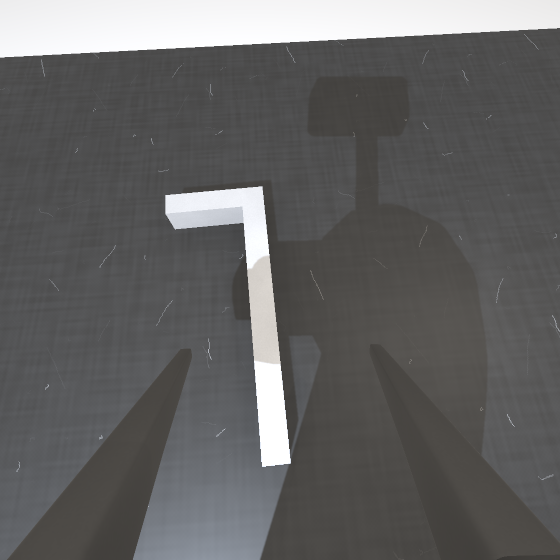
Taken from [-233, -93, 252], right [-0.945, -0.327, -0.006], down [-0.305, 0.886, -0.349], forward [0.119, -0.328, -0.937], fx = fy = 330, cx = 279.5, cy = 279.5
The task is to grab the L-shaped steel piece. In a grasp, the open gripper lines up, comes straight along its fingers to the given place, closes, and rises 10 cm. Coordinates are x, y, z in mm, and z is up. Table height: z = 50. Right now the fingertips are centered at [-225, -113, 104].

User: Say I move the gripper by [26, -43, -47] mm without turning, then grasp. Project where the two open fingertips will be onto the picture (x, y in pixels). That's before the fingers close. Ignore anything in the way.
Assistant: [201, 284] and [327, 281]

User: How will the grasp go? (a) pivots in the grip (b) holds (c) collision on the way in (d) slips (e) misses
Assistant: b
